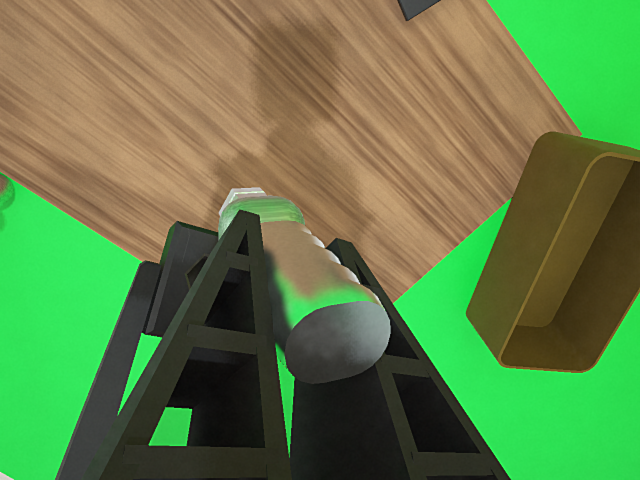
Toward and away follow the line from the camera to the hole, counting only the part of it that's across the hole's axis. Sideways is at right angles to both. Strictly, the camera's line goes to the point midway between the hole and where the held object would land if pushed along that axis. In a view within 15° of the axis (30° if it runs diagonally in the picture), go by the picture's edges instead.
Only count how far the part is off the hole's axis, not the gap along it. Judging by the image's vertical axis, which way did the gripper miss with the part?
Up
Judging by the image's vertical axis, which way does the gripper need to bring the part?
Down
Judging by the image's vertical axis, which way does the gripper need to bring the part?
Down
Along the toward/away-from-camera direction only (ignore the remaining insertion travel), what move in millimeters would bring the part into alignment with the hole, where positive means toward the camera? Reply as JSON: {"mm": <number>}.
{"mm": 10}
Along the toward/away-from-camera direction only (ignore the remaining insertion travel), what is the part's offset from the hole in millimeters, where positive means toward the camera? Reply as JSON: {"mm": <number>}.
{"mm": -10}
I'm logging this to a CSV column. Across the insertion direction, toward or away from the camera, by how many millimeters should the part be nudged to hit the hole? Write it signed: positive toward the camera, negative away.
10
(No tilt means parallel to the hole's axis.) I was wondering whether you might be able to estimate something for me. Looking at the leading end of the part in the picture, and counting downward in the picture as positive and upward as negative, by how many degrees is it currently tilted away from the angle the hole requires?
-24°
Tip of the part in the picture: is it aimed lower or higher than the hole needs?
higher
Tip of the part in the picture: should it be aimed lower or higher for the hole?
lower
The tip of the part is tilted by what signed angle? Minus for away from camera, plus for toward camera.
-16°
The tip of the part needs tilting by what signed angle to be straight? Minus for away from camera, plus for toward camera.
+16°
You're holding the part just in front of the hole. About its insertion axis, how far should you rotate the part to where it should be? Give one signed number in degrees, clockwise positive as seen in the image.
+22°
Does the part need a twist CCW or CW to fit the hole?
It needs a 22° twist CW.
